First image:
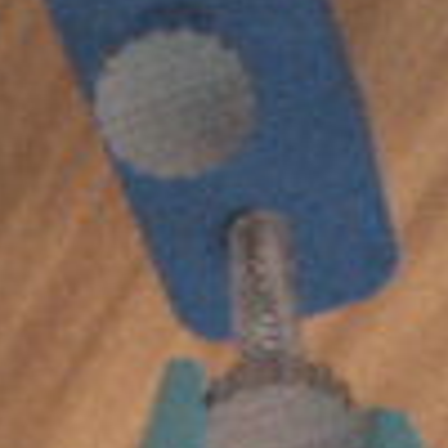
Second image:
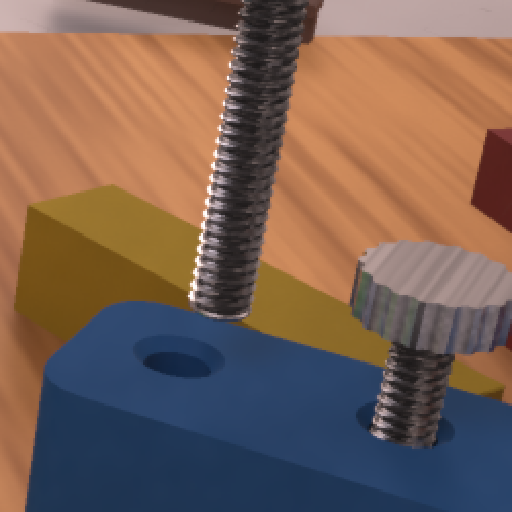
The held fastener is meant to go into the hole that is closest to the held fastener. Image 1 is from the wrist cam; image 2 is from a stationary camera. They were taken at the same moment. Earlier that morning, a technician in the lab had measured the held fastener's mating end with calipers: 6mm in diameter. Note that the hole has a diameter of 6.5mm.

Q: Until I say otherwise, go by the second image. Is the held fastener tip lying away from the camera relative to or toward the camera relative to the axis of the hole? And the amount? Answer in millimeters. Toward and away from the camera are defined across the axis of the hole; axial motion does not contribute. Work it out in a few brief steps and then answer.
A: The second image: tip at x=219, y=309, hole at x=179, y=355
The first image: tip at x=259, y=236, hole at x=251, y=243
Let g be the gap along the axis, d the offset away from the second image's camera, and s the offset to the right in the second image
s ≈ 3.0 mm
In the second image it looks 4.9 mm out along the axis: 0.9 g + 0.44 d = 4.9
In the first image it looks 0.8 mm across the axis (right is positive): -0.86 d - 0.51 s = 0.8
Solving: g = 6.8 mm, d = -2.7 mm
So: toward, 2.7 mm

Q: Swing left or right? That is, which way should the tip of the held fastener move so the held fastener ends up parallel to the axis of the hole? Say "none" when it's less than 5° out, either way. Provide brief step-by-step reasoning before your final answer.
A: Tip at x=219, y=309
20 mm back along its center line: x=255, y=108
If it were straight, that would be at x=255, y=108
The difference has a component of 0.1 px left
At about 11.34 px/mm, that's 0.1 / 11.34 = 0.0 mm
Its rear end leans asin(0.0 / 20) = 0° that way
So: none

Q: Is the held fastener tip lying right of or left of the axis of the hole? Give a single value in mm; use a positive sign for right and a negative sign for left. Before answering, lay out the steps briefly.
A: Tip at x=219, y=309, hole at x=179, y=355
Gap along the axis ≈ 6.8 mm
Pushed straight in, it lands at x=208, y=373
Its miss has a component of 31.7 px right
Scale that way ≈ 10.54 px/mm
Offset = 31.7 / 10.54 = 3.0 mm
So: 3.0

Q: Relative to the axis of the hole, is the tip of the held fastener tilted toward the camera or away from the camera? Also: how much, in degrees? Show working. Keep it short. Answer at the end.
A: Tip at x=219, y=309
20 mm back along its center line: x=255, y=108
If it were straight, that would be at x=255, y=108
The difference has a component of 0.0 px toward the camera
At about 3.71 px/mm, that's 0.0 / 3.71 = 0.0 mm
Its rear end leans asin(0.0 / 20) = 0° that way
So: 0°
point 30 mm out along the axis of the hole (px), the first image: x=263, y=394
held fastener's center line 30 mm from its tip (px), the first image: x=273, y=393
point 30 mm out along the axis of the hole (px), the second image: x=229, y=59
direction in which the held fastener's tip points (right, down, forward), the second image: [-0.08, 0.88, 0.47]
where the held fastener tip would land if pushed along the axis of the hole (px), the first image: x=256, y=206

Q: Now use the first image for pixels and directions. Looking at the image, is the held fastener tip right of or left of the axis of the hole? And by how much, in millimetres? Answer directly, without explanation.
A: right, 0.8 mm

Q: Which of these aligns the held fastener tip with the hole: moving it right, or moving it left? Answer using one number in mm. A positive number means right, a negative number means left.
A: -0.8
